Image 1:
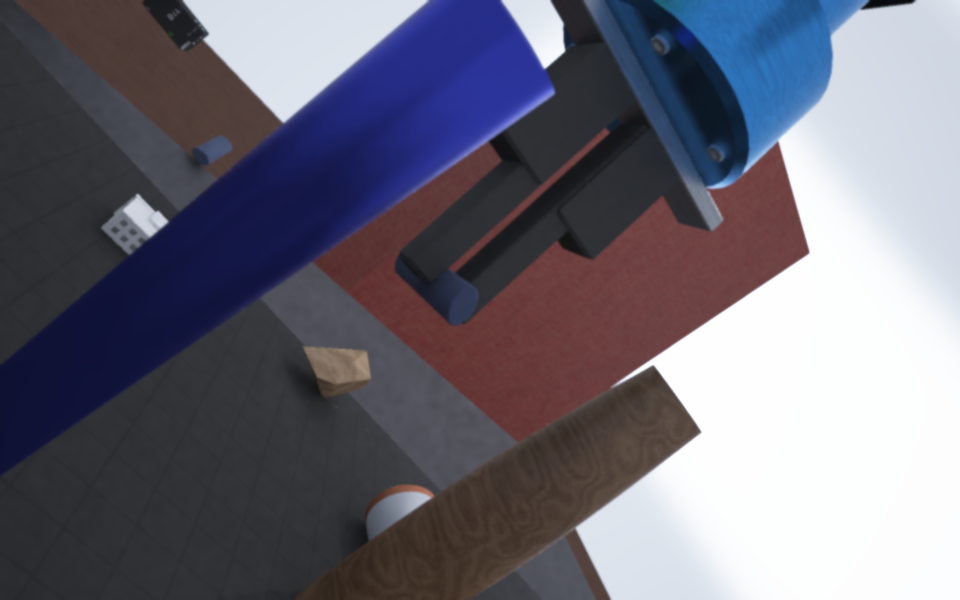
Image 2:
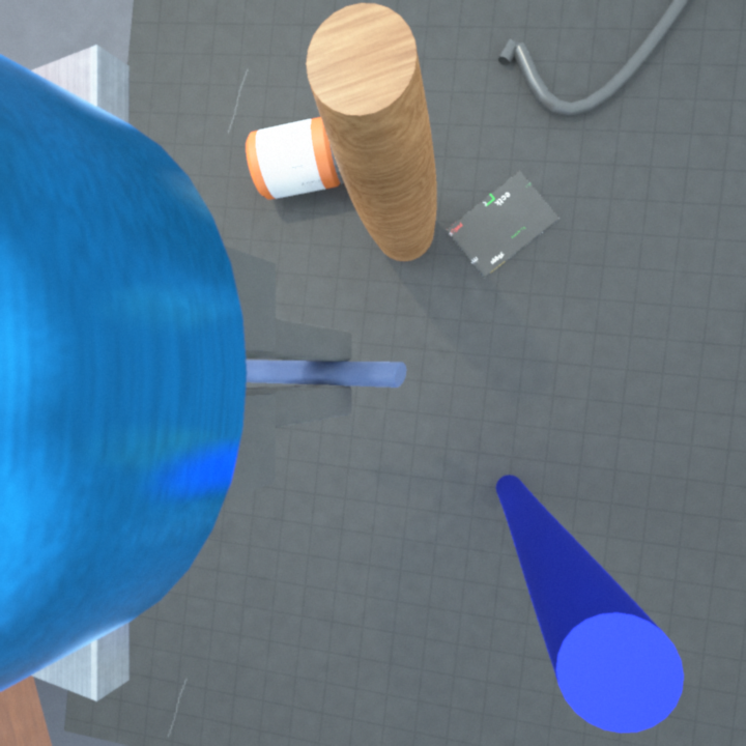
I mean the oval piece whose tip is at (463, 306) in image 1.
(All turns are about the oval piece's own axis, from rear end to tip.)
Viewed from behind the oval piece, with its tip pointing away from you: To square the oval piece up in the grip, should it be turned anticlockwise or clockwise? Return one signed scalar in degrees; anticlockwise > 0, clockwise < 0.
19

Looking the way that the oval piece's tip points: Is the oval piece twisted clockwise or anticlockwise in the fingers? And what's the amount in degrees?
19° clockwise

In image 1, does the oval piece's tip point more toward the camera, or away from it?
toward

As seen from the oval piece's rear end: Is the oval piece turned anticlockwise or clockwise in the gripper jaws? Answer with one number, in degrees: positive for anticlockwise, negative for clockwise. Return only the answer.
-19
